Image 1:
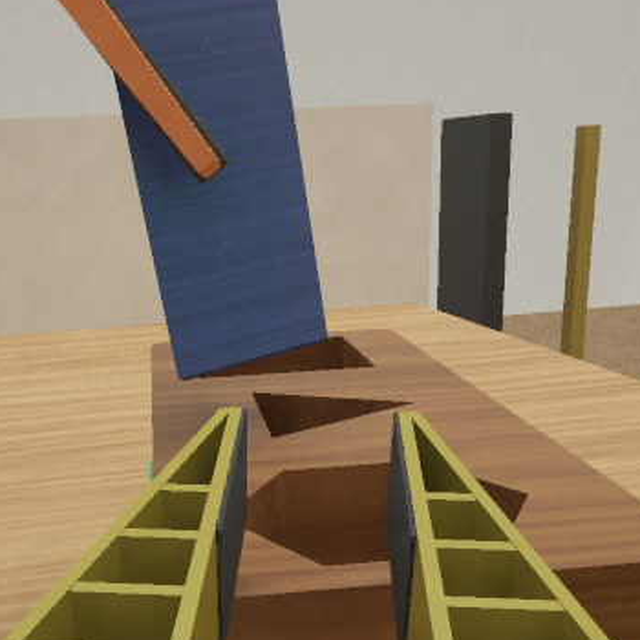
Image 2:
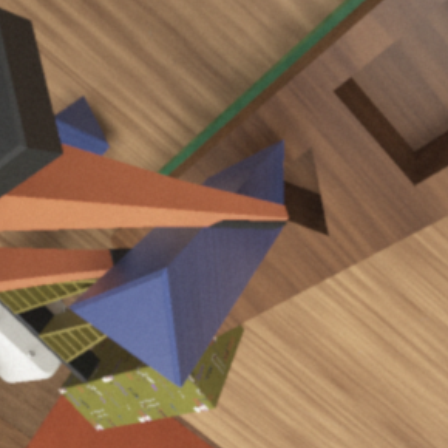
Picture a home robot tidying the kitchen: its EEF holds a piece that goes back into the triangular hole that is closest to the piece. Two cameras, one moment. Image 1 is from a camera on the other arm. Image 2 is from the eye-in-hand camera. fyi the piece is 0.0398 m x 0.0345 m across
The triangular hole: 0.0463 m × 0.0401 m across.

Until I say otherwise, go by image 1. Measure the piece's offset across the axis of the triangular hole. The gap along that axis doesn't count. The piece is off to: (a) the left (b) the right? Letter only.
a

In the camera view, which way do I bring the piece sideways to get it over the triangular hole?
To the right

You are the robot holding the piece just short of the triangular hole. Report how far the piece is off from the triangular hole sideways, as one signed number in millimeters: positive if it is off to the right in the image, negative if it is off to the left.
-18.7 mm

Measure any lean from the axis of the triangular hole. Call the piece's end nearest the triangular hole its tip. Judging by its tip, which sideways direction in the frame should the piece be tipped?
Left

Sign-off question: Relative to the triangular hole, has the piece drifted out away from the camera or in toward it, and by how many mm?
In toward the camera, 1.2 mm
